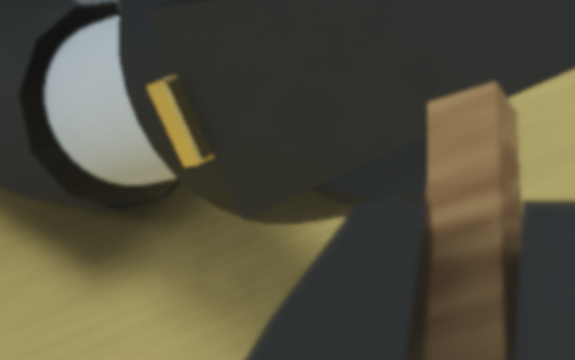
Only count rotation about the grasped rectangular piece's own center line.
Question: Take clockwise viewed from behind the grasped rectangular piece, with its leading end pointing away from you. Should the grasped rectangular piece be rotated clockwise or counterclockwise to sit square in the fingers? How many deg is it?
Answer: 22° clockwise

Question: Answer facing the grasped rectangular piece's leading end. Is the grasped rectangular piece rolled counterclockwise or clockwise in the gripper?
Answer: clockwise

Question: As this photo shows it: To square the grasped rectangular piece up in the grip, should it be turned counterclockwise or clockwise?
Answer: clockwise
